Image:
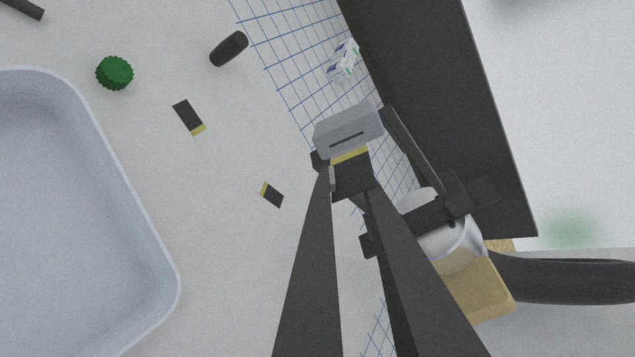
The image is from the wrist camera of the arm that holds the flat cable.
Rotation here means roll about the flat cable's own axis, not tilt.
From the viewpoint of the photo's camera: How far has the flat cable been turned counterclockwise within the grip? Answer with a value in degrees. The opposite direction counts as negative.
26

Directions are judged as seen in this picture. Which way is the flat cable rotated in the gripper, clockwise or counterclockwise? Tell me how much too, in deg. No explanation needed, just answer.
26° counterclockwise

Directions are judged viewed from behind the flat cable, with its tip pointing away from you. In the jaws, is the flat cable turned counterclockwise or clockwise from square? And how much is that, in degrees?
26° counterclockwise
